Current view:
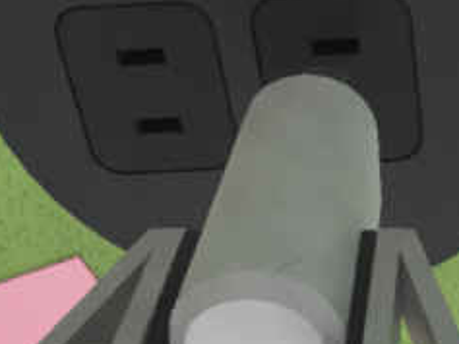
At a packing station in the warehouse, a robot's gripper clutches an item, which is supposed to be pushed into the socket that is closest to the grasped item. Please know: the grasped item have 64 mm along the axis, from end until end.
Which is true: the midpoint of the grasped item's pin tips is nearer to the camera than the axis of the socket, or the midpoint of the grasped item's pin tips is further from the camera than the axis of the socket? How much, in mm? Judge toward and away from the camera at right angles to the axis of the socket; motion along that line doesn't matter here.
nearer, 0.1 mm
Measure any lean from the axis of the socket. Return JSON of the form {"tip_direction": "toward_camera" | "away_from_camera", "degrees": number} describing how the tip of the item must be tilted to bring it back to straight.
{"tip_direction": "toward_camera", "degrees": 2.6}
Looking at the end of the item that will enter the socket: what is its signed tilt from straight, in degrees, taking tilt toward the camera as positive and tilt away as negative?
-2.6°
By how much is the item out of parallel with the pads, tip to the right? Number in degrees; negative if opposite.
-0.1
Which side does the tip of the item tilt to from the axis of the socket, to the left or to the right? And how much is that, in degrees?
right, 0.5 degrees
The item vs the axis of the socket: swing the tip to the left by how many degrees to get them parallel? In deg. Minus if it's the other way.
0.5
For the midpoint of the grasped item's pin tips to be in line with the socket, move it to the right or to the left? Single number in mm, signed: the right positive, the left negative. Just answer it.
0.8
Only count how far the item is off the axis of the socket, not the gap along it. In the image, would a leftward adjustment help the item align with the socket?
No
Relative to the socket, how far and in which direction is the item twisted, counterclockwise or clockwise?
It's twisted 3.3° clockwise.
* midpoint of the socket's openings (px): (339, 82)
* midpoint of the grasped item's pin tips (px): (328, 106)
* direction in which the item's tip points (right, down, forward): [0.00, -0.52, 0.86]
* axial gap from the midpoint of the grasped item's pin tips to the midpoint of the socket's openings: 8.3 mm
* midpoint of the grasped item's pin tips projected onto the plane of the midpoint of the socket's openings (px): (334, 80)
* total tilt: 2.7 degrees
